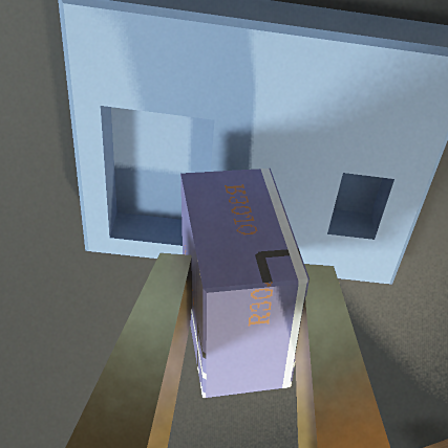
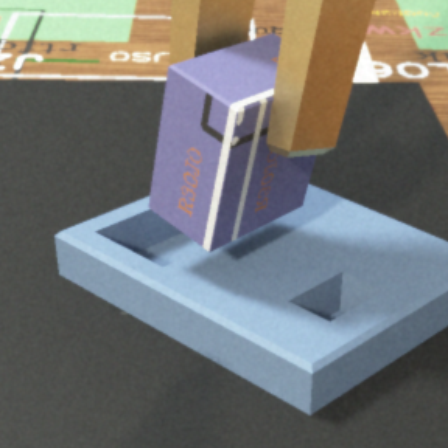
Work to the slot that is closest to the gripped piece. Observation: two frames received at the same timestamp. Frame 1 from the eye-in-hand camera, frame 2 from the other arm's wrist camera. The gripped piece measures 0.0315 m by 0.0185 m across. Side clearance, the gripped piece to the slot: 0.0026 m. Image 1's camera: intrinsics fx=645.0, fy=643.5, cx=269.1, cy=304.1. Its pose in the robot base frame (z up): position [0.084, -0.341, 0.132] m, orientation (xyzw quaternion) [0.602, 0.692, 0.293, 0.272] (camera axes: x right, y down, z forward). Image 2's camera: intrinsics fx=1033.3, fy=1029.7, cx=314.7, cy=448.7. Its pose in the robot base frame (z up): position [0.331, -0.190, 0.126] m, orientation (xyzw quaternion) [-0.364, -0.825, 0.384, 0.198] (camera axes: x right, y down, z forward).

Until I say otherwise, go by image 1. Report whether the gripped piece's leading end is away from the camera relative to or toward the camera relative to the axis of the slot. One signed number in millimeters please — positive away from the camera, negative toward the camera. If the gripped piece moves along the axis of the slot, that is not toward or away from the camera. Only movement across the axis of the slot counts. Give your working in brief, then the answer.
Image 1: leading end at x=223, y=228, slot at x=157, y=183
Image 2: leading end at x=227, y=208, slot at x=186, y=223
Let g be the gap along the axis, d the offset away from image 1's camera, and s the offset to the right in image 1
s ≈ 16.2 mm
In image 1 it looks 5.8 mm out along the axis: 0.62 g + 0.79 d - 0.07 s = 5.8
In image 2 it looks 3.2 mm out along the axis: 0.89 g - 0.27 d - 0.36 s = 3.2
Solving: g = 10.3 mm, d = 0.7 mm
=> 0.7
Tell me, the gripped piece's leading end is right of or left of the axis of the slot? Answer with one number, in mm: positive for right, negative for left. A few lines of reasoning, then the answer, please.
Leading end at x=223, y=228, slot at x=157, y=183
Gap along the axis ≈ 10.3 mm
Pushed straight in, it lands at x=226, y=199
Its miss has a component of 70.8 px right
Scale that way ≈ 4.37 px/mm
Offset = 70.8 / 4.37 = 16.2 mm
=> 16.2
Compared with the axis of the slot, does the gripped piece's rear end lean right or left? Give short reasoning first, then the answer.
Leading end at x=223, y=228
30 mm back along its center line: x=248, y=328
If it were straight, that would be at x=212, y=330
The difference has a component of 35.0 px right
At about 5.21 px/mm, that's 35.0 / 5.21 = 6.7 mm
Its rear end leans asin(6.7 / 30) = 13° that way, so its leading end points left
=> Right
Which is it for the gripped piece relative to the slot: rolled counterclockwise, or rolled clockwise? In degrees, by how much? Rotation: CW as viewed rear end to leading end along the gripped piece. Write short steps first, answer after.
Across its leading end, its midline runs from x=184, y=231 to x=261, y=225
Matched to the slot, that would run from x=184, y=229 to x=261, y=226
So it's rolled about 3° counterclockwise
=> 3 degrees counterclockwise
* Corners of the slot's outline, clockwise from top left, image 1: x=100, y=105, x=214, y=120, x=204, y=248, x=109, y=237
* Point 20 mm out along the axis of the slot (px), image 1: x=144, y=241
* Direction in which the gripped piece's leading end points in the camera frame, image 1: [-0.21, -0.72, 0.66]
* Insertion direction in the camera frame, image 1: [0.02, -0.73, 0.68]
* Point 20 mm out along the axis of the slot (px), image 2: x=183, y=143
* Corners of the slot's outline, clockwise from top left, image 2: x=94, y=231, x=206, y=185, x=274, y=216, x=163, y=267
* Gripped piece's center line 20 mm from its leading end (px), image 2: x=243, y=130
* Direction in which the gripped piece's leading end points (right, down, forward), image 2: [-0.23, 0.67, 0.71]
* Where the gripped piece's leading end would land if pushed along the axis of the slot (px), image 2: x=227, y=249
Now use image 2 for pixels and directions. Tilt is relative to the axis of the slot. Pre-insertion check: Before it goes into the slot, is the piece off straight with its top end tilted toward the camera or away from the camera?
Its top end is tilted 9° toward the camera.
